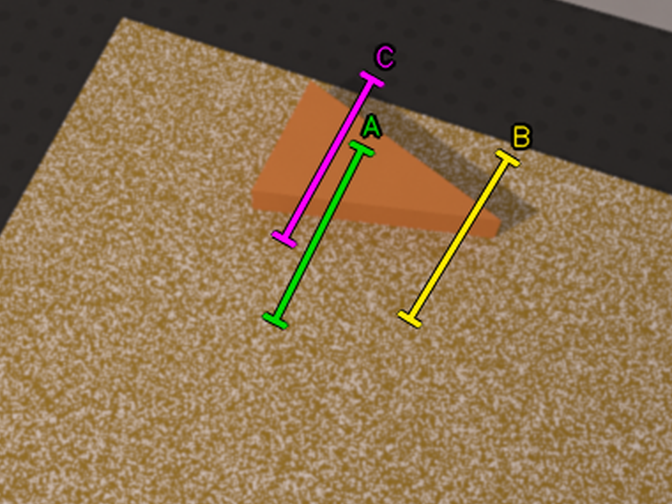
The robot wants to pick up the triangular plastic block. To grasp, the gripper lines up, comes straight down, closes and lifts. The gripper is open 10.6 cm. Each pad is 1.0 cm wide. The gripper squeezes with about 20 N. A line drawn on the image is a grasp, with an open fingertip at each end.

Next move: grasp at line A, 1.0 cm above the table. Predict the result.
A finger hits the triangular plastic block on the way in.
